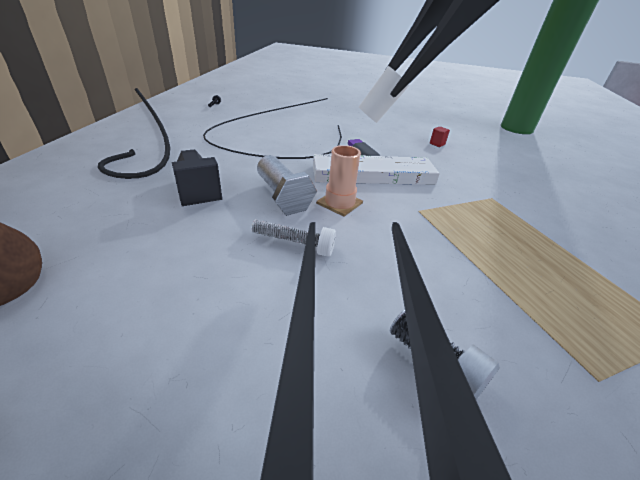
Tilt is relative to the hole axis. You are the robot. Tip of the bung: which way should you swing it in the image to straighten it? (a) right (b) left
a
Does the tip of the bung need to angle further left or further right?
Further right
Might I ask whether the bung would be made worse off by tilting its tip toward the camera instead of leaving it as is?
Yes
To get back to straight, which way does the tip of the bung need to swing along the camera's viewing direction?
Away from the camera
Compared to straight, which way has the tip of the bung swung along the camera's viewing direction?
Toward the camera
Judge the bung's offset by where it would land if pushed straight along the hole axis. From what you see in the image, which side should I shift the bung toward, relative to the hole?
The left
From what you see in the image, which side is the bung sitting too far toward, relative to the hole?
The right
